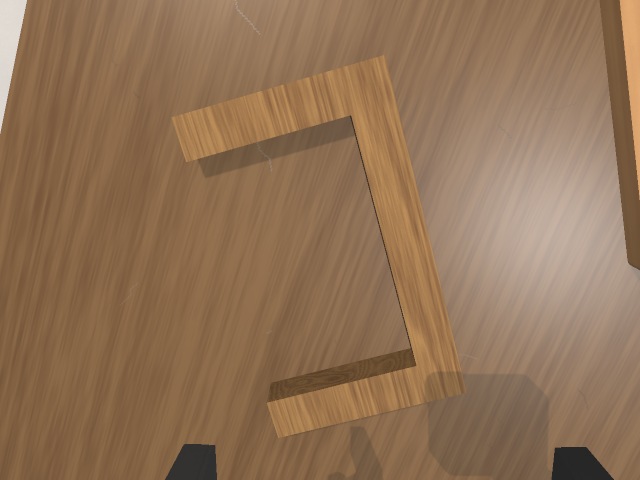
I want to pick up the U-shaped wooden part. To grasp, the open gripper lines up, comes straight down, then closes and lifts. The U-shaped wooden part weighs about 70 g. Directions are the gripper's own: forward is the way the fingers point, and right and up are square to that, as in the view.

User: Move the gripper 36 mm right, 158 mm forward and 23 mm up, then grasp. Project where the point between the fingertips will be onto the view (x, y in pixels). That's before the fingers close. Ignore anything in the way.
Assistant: (431, 207)

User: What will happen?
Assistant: It's held firmly, and lifts cleanly.
